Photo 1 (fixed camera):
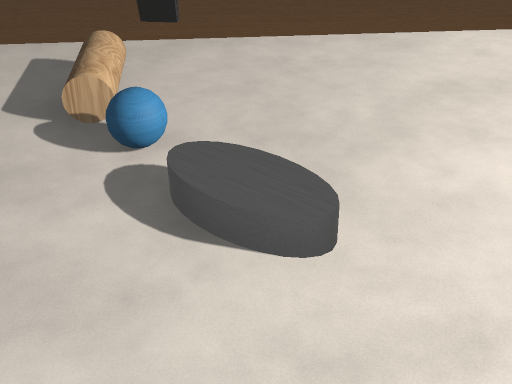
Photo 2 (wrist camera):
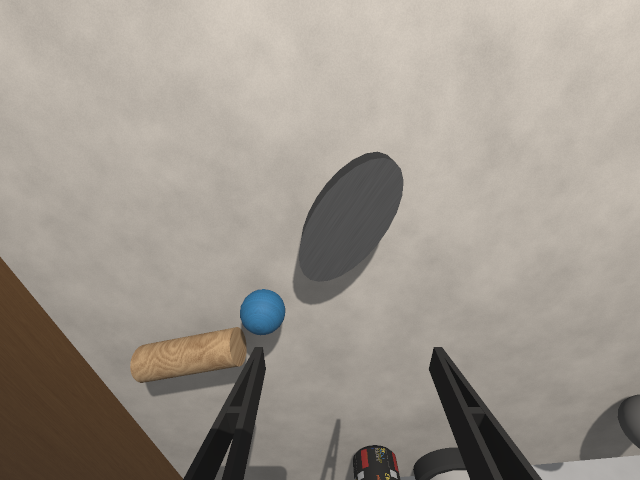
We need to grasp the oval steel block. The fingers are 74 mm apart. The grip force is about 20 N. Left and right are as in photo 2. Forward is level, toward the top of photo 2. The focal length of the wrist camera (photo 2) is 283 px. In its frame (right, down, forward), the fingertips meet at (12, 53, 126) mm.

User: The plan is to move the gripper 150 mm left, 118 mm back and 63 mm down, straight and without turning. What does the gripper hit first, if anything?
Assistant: Nothing

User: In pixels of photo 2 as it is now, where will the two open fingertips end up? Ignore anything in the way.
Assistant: (112, 393) and (200, 393)

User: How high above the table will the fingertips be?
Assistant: 43 mm

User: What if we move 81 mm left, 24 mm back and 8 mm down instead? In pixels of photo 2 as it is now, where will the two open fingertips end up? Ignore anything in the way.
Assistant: (114, 378) and (258, 378)

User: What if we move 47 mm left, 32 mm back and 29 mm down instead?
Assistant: (198, 356) and (323, 356)

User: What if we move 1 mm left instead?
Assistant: (262, 358) and (429, 358)
